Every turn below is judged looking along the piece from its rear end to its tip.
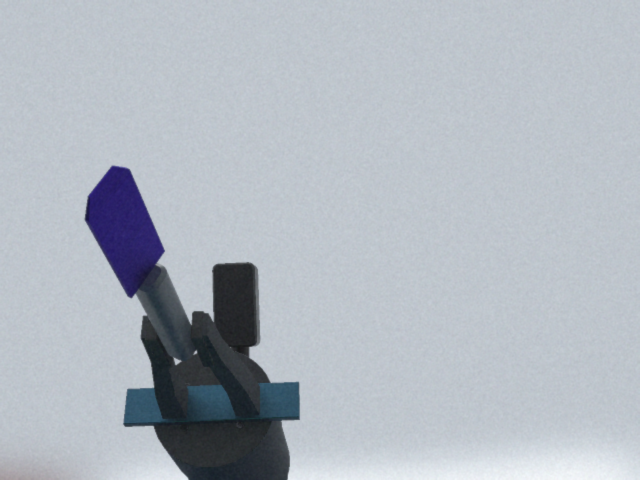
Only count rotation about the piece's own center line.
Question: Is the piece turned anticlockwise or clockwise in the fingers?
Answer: anticlockwise
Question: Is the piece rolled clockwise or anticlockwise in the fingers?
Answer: anticlockwise
